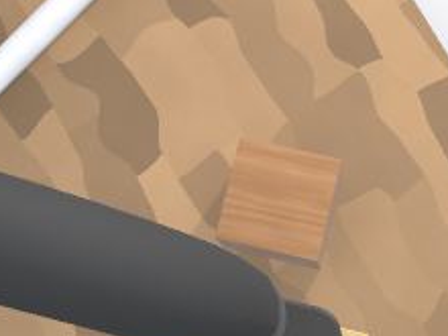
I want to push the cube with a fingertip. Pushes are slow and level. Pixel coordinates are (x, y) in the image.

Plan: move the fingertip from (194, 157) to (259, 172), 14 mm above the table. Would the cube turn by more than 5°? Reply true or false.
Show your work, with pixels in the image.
In the image, it goes mostly right.
The center of mass is at (281, 205).
The push's line passes above the center of mass.
Pushing right, above the center of mass, turns it clockwise.
Answer: true
